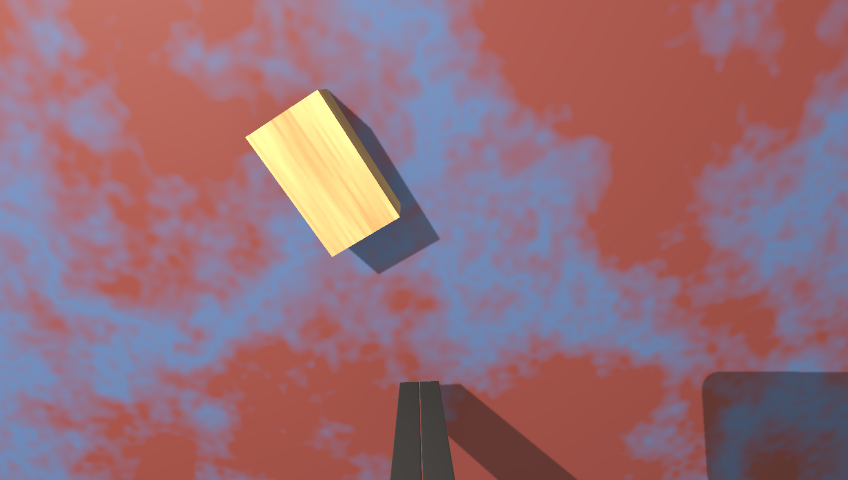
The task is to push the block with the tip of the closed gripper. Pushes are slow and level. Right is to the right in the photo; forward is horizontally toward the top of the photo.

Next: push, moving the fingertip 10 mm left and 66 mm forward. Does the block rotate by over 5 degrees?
Yes

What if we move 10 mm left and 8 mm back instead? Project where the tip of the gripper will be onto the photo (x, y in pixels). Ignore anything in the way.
(387, 420)
